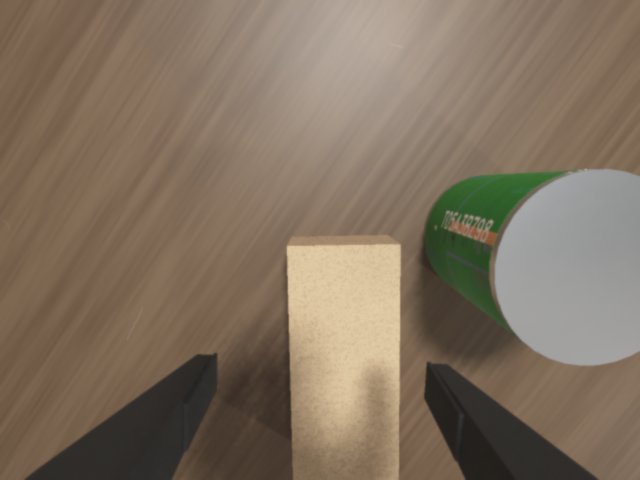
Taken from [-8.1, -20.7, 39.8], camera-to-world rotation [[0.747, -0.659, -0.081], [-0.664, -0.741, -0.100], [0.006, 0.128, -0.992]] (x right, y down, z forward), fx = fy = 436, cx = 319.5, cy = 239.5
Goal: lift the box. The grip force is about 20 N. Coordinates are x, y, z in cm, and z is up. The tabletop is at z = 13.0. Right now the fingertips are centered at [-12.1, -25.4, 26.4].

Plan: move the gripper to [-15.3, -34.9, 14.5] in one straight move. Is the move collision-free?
No.

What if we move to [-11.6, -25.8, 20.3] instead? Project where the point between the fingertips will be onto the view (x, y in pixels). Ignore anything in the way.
[335, 316]

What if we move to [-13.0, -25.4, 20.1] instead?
[307, 327]

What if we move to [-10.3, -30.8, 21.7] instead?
[433, 389]

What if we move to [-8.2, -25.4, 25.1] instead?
[405, 287]
